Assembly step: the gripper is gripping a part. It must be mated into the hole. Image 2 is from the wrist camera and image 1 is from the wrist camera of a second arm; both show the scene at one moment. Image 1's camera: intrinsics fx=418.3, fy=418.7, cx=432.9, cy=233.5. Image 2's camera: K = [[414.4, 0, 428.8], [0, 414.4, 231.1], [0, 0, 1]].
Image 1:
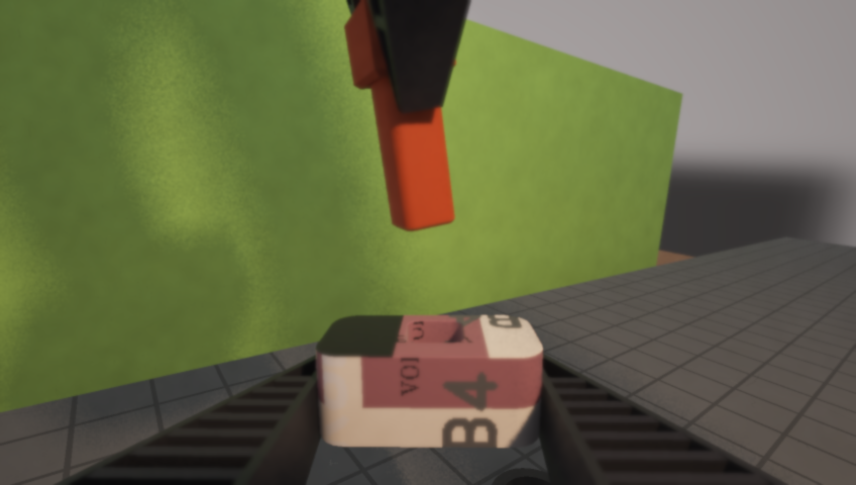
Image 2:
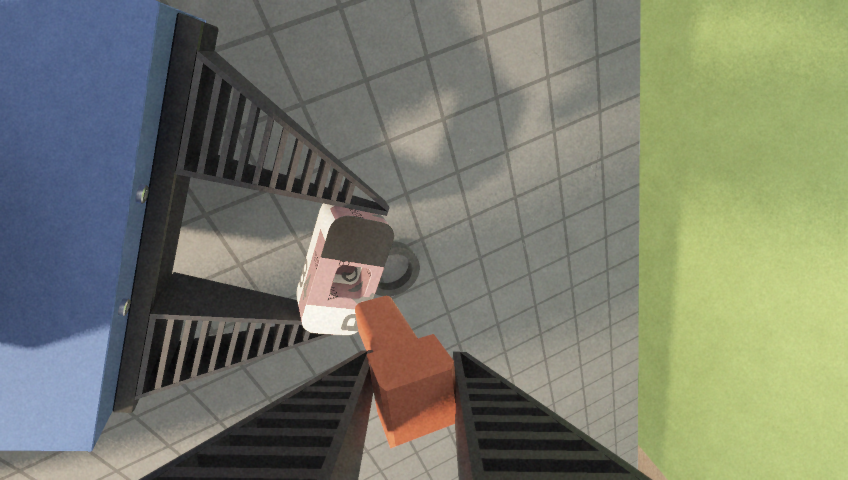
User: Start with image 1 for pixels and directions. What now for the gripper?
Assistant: Tilt the part's rear end 7 degrees right and 4 degrees away from the camera, pivoting on its tip. Turn it 25 degrees clockwise, as seen from its rear end. Move the part 2.2 mm right and 1.7 mm toward the camera. Then push it straight in.

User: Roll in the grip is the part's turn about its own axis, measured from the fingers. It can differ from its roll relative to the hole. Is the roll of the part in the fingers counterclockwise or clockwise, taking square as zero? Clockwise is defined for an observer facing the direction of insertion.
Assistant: Counterclockwise

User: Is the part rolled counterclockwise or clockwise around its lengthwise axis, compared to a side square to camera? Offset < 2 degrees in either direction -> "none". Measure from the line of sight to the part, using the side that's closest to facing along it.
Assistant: Counterclockwise
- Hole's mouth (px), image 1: [434, 330]
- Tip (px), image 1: [423, 224]
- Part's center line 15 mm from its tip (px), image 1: [413, 151]
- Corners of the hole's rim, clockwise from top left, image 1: [408, 320], [461, 320], [464, 342], [403, 342]
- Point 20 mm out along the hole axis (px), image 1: [434, 238]
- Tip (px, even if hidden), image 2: [375, 315]
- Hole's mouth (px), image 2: [351, 282]
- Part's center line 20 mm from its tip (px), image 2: [393, 350]
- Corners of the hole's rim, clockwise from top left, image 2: [338, 264], [373, 269], [362, 299], [328, 296]
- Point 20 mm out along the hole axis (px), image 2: [365, 315]
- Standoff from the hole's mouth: 22.8 mm
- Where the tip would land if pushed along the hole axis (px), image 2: [357, 277]
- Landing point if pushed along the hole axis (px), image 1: [424, 327]

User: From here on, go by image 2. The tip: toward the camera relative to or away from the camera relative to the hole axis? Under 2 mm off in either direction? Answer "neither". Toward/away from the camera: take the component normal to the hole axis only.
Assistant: neither

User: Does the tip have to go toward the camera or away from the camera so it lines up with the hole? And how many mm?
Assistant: Away, 0.8 mm

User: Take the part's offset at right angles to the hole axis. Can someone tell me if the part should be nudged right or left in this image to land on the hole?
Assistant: It should be nudged left.

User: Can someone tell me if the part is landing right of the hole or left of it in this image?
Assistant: It's landing right of it.
